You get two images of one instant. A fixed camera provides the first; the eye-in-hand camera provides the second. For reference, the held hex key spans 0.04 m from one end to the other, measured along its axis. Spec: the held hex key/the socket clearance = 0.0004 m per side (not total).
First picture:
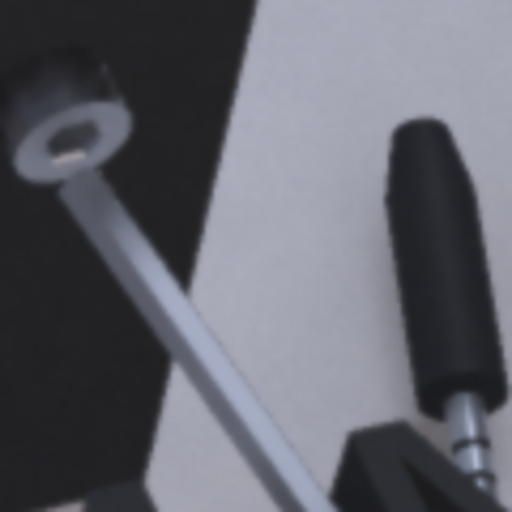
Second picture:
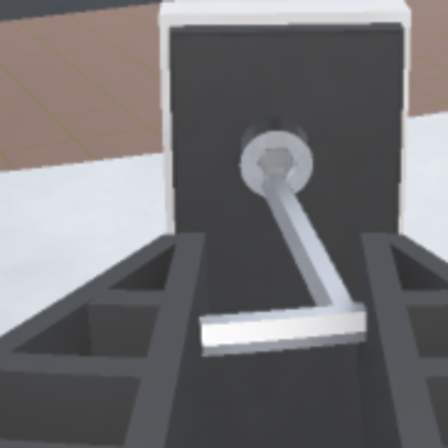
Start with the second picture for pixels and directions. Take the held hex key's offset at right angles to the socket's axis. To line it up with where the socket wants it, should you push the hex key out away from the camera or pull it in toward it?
Pull in
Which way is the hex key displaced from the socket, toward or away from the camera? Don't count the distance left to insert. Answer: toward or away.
away
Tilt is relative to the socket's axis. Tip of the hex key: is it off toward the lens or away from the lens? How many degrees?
Away from the lens, 2°
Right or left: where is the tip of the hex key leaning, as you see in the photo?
left
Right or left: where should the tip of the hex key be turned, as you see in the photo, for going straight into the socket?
right
